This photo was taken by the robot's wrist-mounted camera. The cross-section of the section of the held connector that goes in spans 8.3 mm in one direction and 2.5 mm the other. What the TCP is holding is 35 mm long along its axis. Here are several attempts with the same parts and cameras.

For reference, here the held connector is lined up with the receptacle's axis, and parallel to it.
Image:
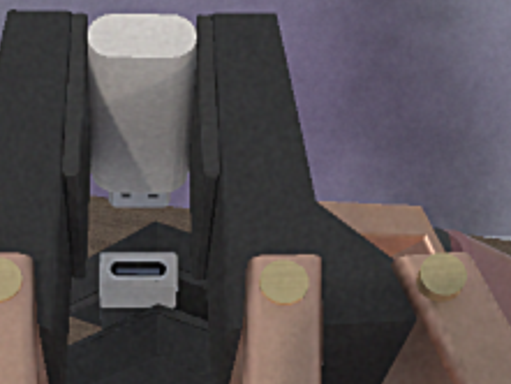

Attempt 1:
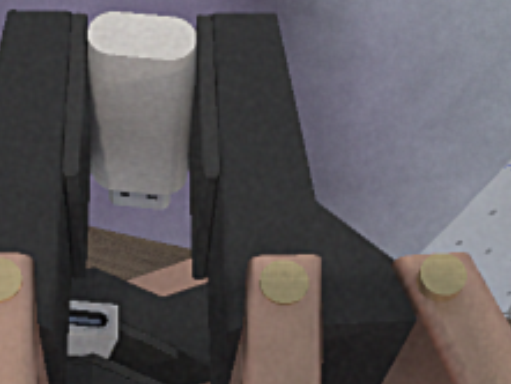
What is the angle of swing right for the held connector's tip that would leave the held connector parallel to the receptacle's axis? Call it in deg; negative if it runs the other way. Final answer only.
-11
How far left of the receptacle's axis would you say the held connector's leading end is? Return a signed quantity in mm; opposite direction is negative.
-2
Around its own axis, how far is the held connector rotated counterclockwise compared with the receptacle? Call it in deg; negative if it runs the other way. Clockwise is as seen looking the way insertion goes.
-6
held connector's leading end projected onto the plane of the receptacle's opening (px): (109, 272)

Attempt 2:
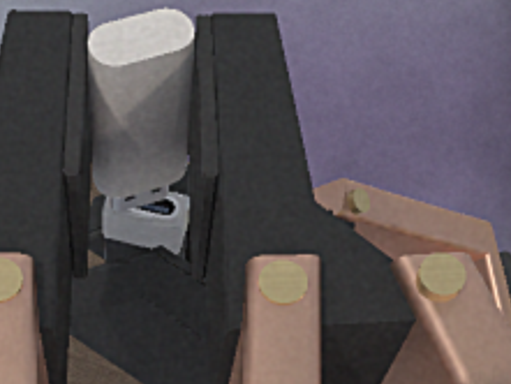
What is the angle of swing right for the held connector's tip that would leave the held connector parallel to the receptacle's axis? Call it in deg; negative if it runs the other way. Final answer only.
0
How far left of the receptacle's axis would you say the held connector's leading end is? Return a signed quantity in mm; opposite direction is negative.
1
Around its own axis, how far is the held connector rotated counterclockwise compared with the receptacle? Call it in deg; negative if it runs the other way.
35
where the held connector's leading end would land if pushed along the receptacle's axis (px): (139, 224)

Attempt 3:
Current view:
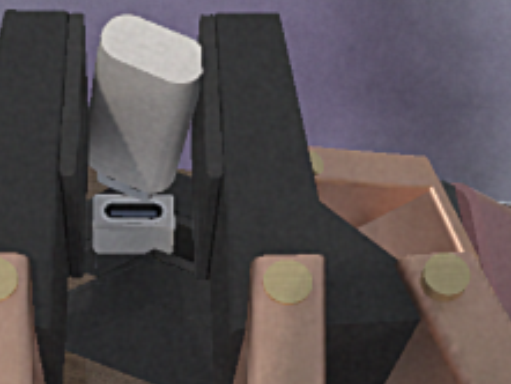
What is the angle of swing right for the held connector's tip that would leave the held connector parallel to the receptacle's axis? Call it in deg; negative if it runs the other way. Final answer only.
5
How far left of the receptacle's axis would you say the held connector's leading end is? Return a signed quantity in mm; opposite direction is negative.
1
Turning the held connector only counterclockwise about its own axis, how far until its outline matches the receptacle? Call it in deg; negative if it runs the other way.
23
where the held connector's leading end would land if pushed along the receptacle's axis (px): (125, 215)

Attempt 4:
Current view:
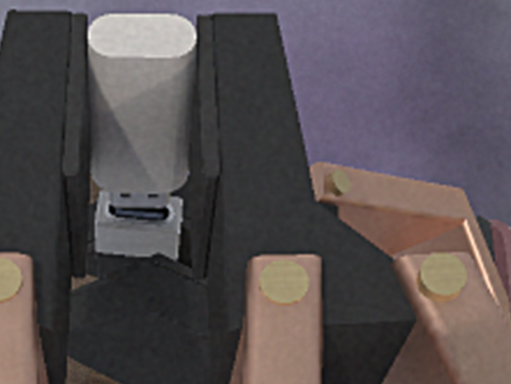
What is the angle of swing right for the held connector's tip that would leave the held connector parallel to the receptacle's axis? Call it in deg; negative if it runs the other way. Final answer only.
0
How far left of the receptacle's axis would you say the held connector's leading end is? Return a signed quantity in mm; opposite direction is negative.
0
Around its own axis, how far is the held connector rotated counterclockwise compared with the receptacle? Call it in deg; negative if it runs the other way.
6
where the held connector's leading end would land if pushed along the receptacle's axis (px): (139, 211)

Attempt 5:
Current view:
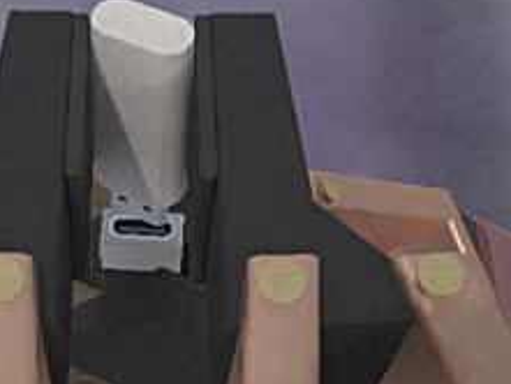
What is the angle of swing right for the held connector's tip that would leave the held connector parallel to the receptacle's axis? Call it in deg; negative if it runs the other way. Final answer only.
0
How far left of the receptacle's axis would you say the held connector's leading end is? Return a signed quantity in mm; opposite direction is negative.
1
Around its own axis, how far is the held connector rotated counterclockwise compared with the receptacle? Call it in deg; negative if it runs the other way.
-23
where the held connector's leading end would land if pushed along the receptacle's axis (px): (138, 246)

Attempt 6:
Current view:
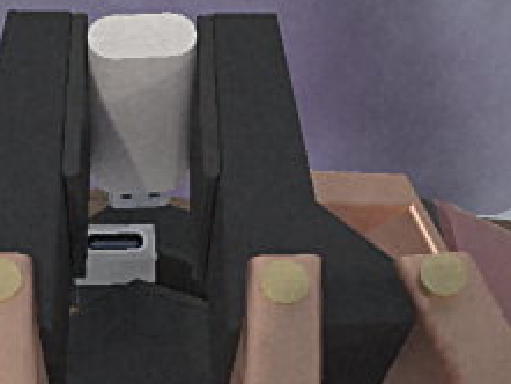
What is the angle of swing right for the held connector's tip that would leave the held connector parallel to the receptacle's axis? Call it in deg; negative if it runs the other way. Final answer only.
0
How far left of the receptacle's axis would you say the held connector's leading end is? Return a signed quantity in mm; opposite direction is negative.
-4
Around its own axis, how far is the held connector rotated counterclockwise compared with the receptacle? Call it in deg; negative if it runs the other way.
2
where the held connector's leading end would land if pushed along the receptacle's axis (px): (138, 236)
